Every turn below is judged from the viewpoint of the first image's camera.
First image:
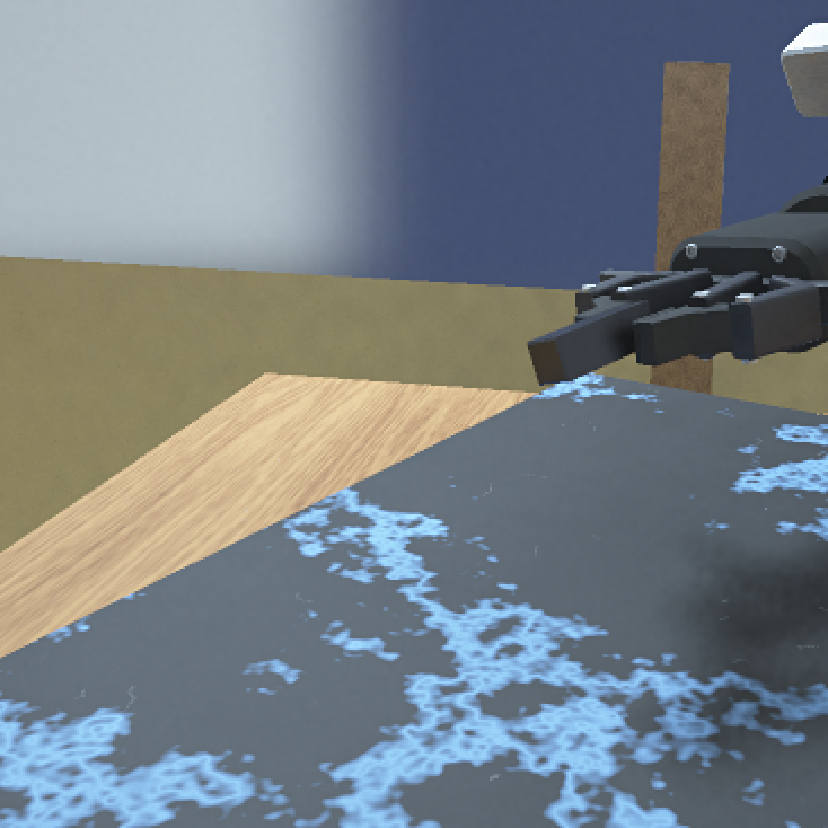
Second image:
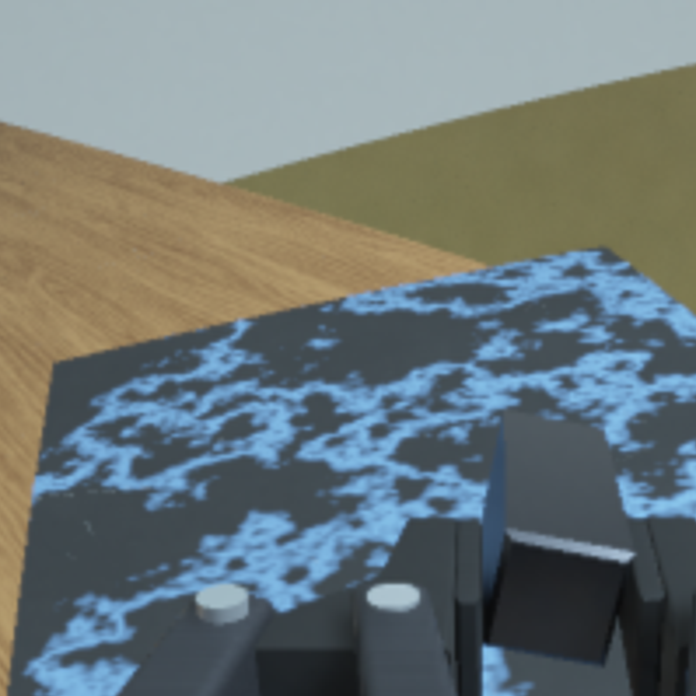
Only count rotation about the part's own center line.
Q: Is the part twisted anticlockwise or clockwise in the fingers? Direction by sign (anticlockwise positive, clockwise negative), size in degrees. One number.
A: 12
